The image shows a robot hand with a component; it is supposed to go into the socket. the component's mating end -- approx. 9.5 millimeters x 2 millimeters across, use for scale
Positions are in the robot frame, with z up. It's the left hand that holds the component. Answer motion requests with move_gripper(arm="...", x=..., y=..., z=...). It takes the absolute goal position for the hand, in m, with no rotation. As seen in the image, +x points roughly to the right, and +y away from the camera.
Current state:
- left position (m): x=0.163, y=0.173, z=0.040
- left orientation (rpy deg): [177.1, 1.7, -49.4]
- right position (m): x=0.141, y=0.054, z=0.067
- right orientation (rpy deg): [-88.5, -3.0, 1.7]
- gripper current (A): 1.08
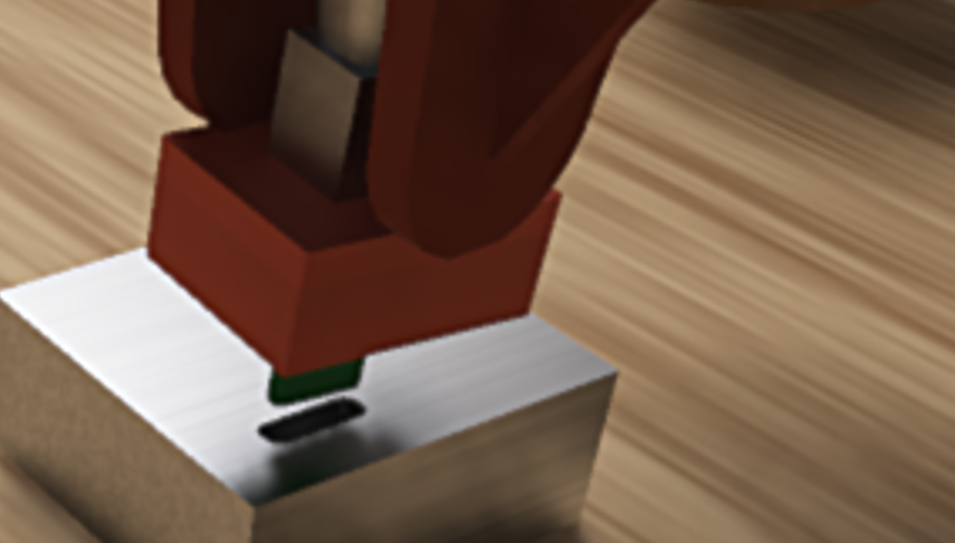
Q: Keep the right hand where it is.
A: move_gripper(arm="right", x=0.141, y=0.054, z=0.067)
